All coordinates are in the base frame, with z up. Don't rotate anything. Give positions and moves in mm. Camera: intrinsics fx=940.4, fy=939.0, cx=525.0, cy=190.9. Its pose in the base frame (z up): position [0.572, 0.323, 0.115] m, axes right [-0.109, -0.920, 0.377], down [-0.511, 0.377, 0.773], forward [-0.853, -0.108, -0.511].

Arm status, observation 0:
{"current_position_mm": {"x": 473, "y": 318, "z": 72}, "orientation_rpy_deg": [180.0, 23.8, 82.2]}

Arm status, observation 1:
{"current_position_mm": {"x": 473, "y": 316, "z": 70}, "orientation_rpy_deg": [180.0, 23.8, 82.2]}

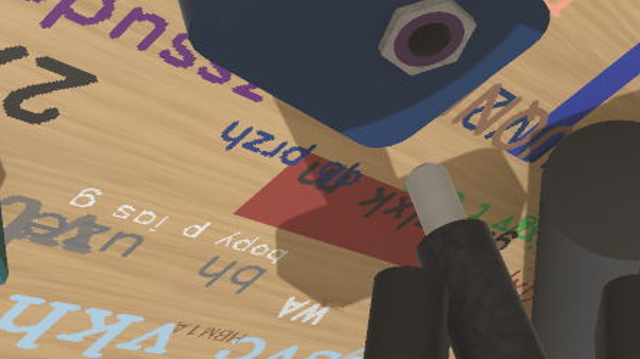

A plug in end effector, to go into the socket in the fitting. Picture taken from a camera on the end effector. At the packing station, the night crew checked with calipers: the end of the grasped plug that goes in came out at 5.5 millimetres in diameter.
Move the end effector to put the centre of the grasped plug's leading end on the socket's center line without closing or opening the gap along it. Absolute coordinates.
{"x": 480, "y": 309, "z": 70}
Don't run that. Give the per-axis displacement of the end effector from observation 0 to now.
{"x": 0, "y": -2, "z": -2}
